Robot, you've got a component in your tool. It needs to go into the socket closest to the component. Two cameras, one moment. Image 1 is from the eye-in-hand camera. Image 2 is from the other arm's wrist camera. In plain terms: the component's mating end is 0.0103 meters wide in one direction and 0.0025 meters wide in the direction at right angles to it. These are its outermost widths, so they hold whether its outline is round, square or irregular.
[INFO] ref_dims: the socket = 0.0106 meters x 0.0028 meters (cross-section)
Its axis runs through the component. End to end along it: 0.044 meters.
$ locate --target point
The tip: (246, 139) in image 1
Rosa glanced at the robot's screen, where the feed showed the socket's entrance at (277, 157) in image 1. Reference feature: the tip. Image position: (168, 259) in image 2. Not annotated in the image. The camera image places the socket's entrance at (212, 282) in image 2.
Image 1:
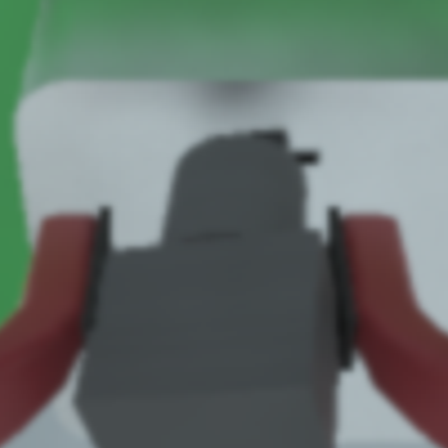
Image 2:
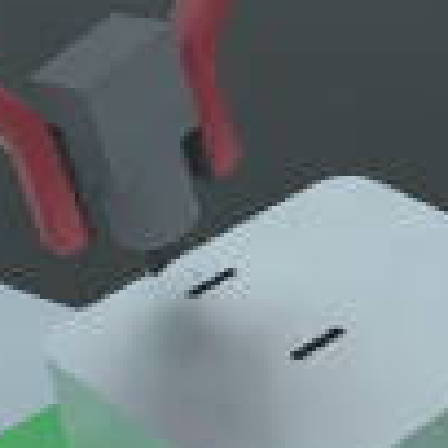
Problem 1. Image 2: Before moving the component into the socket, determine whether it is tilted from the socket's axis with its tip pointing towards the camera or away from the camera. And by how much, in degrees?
3.3 degrees away

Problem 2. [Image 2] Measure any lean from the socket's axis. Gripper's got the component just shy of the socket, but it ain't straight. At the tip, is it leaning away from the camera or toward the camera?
Away

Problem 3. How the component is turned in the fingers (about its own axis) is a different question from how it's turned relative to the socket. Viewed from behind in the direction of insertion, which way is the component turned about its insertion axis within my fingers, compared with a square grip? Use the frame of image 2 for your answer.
Anticlockwise

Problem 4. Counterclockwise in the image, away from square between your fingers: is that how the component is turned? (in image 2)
Yes

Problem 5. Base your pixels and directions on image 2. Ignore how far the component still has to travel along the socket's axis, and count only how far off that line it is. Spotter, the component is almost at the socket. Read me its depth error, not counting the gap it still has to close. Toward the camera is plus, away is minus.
-3.6 mm

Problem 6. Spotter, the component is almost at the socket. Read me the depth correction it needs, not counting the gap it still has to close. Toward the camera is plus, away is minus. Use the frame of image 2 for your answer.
+3.6 mm

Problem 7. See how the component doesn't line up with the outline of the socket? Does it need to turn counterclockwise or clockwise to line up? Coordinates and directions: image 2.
clockwise

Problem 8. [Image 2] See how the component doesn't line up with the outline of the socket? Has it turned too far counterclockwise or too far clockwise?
counterclockwise

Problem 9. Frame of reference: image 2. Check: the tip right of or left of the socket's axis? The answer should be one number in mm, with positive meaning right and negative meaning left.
-6.7

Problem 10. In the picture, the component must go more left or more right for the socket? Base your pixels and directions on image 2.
More right

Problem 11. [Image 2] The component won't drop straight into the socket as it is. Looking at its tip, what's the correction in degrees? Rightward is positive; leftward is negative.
-4.9°
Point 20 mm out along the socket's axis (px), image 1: (283, 271)
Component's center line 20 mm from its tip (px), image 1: (230, 258)
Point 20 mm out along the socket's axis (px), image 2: (192, 186)
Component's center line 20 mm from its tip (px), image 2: (138, 168)
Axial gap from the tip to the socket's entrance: 4.5 mm
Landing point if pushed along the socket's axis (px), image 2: (173, 280)
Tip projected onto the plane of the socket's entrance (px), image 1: (245, 116)
